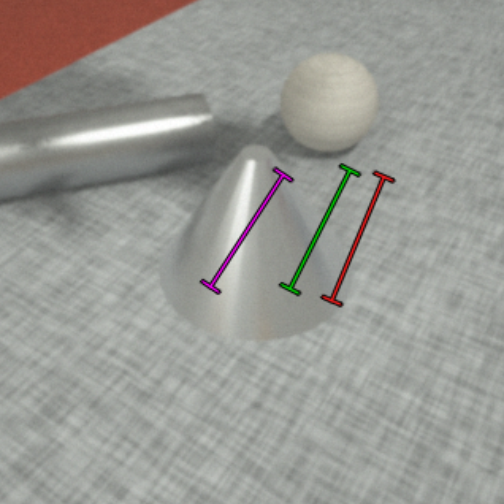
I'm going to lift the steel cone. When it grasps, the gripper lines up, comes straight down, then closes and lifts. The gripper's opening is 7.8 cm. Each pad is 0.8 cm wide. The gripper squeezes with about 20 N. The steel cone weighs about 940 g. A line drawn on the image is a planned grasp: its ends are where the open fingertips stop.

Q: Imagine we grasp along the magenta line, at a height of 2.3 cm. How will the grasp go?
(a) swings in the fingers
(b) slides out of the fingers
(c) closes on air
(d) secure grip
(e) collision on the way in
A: b
